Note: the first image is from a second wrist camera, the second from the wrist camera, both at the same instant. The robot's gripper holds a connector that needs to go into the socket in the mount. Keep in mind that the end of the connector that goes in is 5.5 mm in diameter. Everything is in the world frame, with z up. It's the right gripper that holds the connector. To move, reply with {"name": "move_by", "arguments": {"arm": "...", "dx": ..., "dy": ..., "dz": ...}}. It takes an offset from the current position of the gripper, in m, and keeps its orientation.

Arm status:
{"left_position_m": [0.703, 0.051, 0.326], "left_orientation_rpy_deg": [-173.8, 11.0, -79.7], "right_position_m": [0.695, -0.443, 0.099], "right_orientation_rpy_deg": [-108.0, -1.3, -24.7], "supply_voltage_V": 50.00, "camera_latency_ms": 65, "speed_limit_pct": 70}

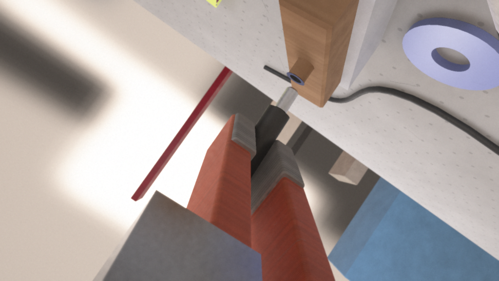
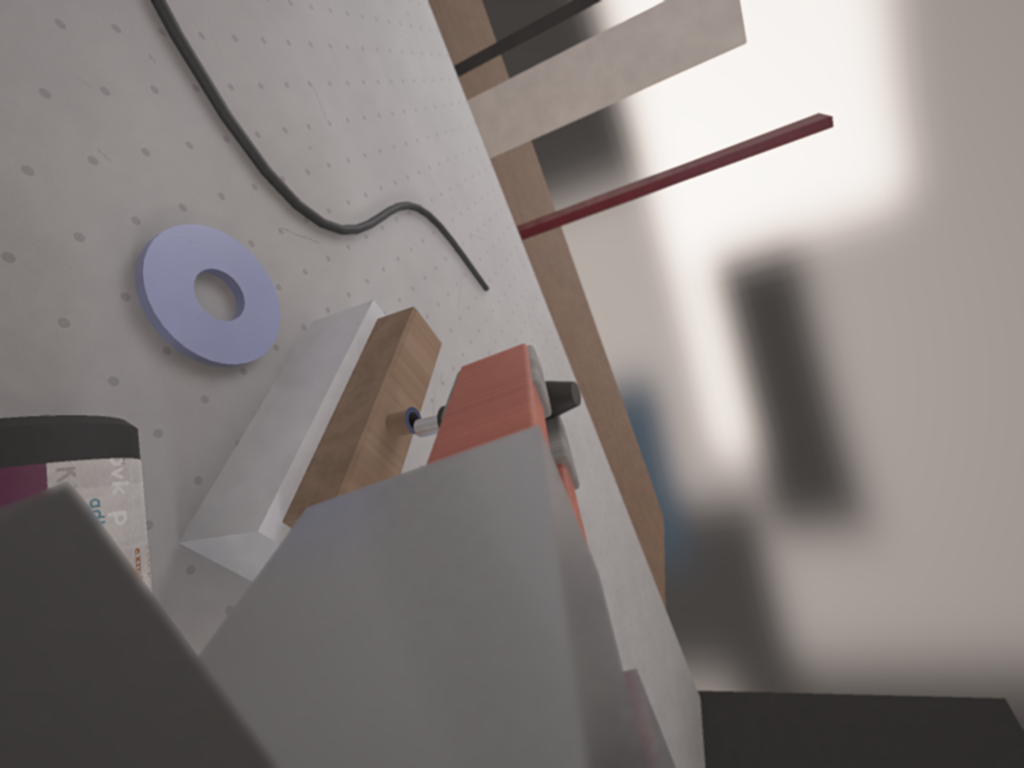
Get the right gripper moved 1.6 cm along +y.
{"name": "move_by", "arguments": {"arm": "right", "dx": 0.000, "dy": 0.016, "dz": 0.000}}
